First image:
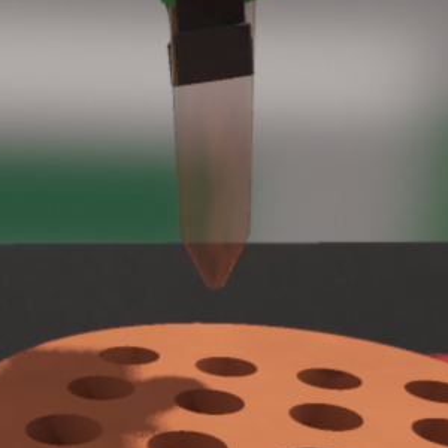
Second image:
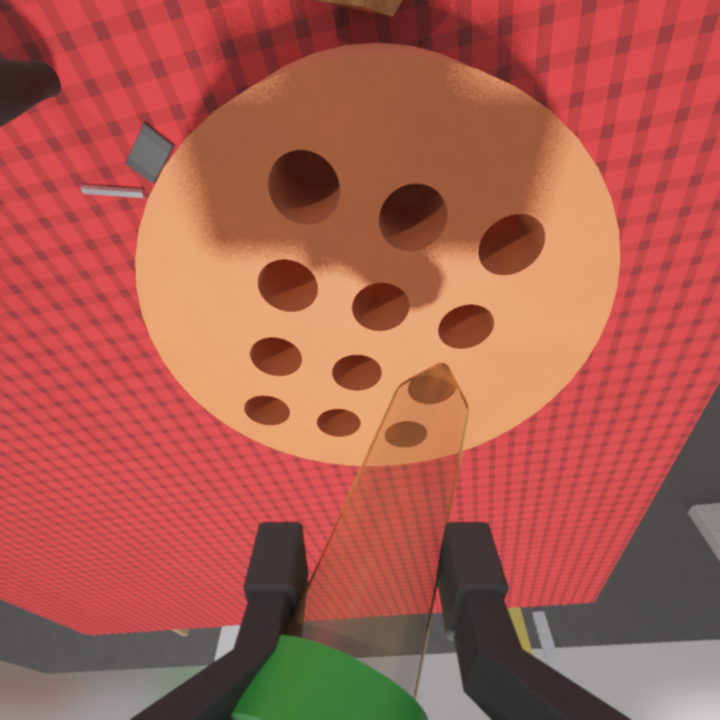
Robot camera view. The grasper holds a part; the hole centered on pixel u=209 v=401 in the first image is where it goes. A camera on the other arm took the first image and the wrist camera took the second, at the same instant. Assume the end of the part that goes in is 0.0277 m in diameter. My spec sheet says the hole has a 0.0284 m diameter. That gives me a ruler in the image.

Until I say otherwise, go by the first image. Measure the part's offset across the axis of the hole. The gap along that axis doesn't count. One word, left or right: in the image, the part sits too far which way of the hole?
left
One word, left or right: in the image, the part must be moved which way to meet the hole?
right
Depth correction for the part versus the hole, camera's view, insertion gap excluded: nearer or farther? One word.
nearer
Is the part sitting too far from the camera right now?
Yes
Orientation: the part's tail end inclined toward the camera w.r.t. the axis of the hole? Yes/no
Yes
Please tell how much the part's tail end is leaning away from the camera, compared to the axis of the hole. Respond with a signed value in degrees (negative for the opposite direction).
-21
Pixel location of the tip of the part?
[215, 284]
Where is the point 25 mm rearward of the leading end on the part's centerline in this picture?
[214, 229]
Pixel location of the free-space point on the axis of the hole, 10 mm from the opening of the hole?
[211, 378]
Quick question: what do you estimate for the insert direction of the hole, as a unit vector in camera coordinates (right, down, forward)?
[-0.03, 0.93, 0.36]
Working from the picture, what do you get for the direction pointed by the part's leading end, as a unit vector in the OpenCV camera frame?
[0.09, 0.76, 0.65]
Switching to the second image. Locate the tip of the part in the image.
[441, 369]
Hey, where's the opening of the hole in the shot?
[380, 308]
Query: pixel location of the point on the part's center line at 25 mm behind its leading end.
[429, 407]
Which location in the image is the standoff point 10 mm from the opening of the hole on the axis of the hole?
[381, 320]
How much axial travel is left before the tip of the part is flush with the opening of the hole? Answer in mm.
42.5 mm
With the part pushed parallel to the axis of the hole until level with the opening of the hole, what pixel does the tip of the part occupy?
[428, 310]
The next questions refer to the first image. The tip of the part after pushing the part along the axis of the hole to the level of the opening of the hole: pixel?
[207, 381]
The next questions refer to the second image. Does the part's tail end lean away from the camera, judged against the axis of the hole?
No
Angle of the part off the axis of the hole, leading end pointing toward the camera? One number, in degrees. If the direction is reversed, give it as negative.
-11
